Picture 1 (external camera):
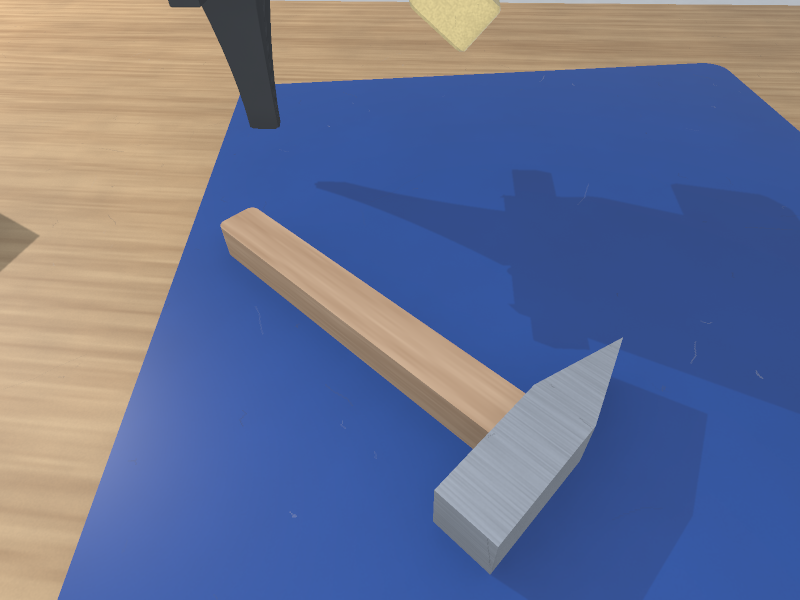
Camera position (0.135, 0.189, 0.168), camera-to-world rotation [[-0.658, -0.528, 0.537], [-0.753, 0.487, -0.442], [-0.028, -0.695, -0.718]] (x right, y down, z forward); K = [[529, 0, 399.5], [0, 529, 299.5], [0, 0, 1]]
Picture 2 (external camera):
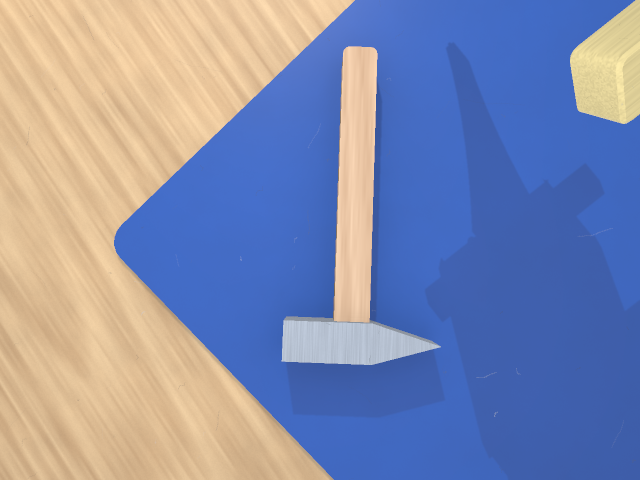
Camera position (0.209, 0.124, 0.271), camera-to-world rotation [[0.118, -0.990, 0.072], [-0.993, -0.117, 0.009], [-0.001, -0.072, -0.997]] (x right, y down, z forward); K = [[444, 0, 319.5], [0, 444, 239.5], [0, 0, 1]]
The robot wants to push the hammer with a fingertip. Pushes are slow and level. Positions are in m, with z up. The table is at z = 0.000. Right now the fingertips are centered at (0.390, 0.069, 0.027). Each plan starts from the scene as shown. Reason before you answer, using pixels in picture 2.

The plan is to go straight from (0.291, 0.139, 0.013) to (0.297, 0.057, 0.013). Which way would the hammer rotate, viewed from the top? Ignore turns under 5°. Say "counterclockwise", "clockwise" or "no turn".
Center of mass: (346, 322)
Path: (310, 132) to (450, 137)
Looking along the push, its line passes 0.111 m left of the center of mass.
Pushing on the left turns it clockwise.
Answer: clockwise

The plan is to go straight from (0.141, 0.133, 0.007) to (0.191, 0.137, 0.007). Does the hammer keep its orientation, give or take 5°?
Center of mass: (346, 322)
Path: (290, 387) to (294, 299)
Looking along the push, its line passes 0.031 m left of the center of mass.
Pushing on the left turns it clockwise.
Answer: No.

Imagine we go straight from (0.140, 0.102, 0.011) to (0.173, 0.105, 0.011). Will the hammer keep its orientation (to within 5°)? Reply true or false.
Center of mass: (346, 322)
Path: (344, 397) to (346, 339)
The line of the push goes through the center of mass.
That leaves almost no lever to turn it.
Answer: true
